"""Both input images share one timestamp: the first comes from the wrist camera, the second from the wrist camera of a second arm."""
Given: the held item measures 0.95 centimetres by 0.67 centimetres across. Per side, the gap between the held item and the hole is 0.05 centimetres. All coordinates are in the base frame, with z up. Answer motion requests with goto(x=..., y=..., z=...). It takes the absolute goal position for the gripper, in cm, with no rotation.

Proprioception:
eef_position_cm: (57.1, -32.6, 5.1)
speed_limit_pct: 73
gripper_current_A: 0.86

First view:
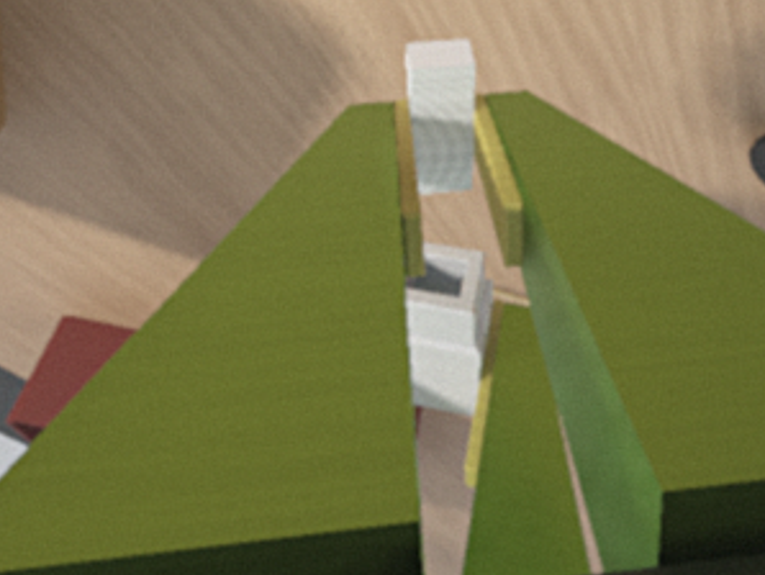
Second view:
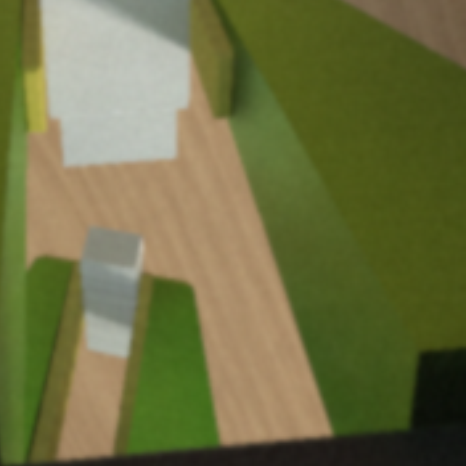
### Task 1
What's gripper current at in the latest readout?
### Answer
0.86 A
